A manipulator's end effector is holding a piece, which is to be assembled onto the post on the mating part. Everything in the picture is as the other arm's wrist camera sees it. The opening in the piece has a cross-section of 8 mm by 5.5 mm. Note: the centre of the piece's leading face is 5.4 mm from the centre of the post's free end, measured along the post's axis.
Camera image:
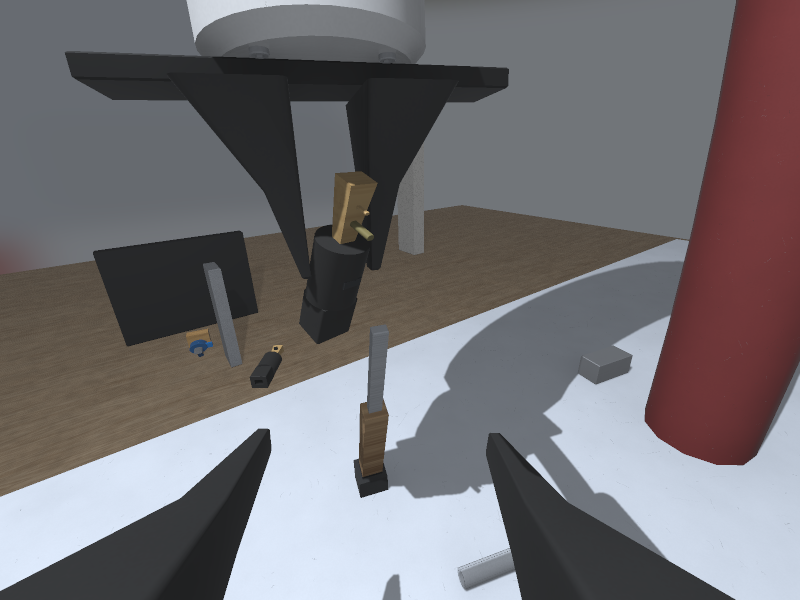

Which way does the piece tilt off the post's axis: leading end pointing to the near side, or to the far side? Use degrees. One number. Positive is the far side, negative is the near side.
-1
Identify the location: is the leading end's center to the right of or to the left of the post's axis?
Left
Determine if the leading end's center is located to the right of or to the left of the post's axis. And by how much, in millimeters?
23.6 mm left
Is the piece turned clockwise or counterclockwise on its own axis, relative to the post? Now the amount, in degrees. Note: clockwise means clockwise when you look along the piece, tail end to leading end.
26° counterclockwise
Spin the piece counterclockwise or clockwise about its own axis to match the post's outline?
Clockwise
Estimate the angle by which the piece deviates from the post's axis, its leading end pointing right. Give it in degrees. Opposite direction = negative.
-12
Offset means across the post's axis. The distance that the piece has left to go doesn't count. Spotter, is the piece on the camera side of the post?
Yes
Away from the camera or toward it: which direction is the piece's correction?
Away from the camera.
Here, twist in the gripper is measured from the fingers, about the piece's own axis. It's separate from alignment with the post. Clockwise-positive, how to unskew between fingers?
+26°
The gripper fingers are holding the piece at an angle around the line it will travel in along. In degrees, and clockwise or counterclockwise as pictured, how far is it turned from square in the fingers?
26 degrees, counterclockwise
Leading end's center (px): (324, 327)
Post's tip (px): (379, 328)
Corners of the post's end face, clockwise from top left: (371, 326), (385, 324), (387, 330), (373, 333)
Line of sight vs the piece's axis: 45°
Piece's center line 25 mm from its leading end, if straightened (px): (320, 280)
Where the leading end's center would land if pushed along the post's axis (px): (324, 335)
